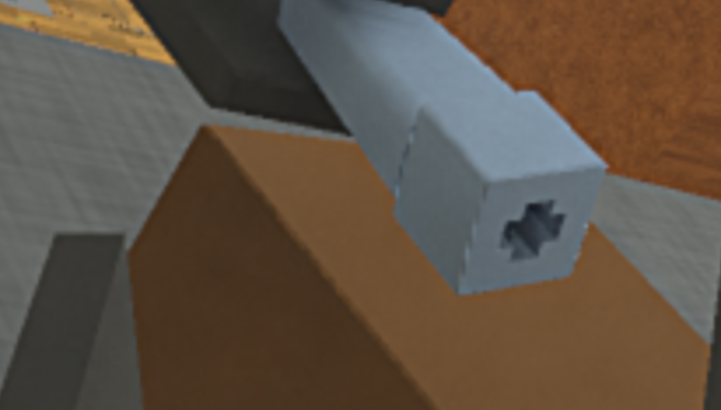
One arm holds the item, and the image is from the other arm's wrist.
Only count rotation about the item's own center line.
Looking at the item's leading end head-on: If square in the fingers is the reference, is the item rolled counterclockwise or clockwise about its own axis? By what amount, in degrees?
counterclockwise, 20°
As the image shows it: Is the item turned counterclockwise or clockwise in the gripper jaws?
counterclockwise
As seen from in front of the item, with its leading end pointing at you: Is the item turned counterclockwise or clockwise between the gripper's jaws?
counterclockwise
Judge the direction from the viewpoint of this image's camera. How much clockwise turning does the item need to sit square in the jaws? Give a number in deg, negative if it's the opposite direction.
+20
